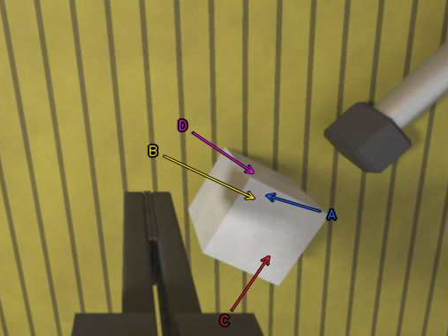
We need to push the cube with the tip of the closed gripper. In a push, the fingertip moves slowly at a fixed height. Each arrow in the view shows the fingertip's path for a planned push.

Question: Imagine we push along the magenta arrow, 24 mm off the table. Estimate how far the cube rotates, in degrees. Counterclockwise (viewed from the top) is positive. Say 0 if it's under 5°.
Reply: -29
